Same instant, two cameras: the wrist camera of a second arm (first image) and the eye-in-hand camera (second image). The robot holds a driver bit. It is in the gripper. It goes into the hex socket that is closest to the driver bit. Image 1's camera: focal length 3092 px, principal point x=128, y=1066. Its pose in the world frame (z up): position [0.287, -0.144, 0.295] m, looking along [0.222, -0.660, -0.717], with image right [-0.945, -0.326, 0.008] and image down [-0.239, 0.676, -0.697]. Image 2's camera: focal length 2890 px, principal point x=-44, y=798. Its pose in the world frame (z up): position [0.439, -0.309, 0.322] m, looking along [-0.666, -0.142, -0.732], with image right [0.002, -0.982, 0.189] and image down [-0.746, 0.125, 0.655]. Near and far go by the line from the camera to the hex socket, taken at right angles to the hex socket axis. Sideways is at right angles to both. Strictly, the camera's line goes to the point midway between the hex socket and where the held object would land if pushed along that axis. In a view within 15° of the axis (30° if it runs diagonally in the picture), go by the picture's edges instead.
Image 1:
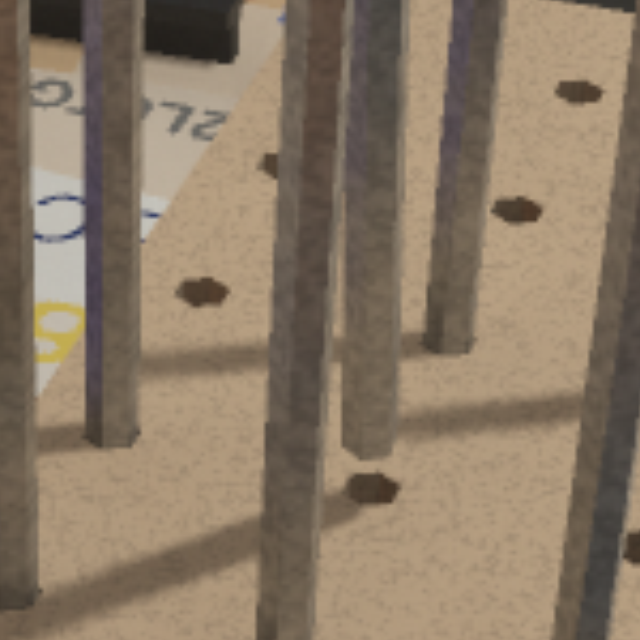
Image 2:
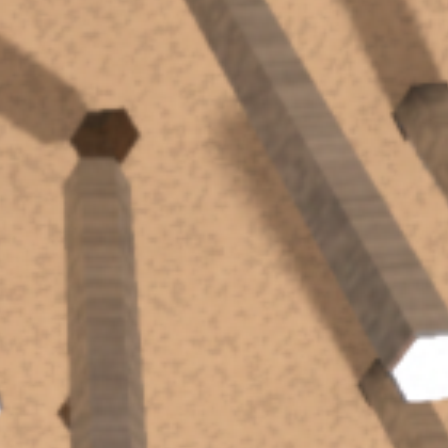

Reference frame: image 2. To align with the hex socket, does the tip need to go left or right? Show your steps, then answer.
Tip at x=96, y=181, hex socket at x=104, y=138
Gap along the axis ≈ 5.8 mm
Pushed straight in, it lands at x=78, y=141
Its miss has a component of 25.7 px left
Scale that way ≈ 14.2 px/mm
Offset = 25.7 / 14.2 = 1.8 mm
=> Right
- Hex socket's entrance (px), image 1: x=370, y=489
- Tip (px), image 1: x=369, y=444
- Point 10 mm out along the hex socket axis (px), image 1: x=378, y=387
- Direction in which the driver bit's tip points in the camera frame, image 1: [0.05, 0.55, 0.84]
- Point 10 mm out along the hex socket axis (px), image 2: x=138, y=209
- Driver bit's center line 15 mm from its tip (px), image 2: x=102, y=298
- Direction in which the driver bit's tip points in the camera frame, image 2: [0.01, -0.67, 0.74]
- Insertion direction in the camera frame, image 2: [-0.19, -0.65, 0.73]
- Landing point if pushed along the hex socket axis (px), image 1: x=365, y=502
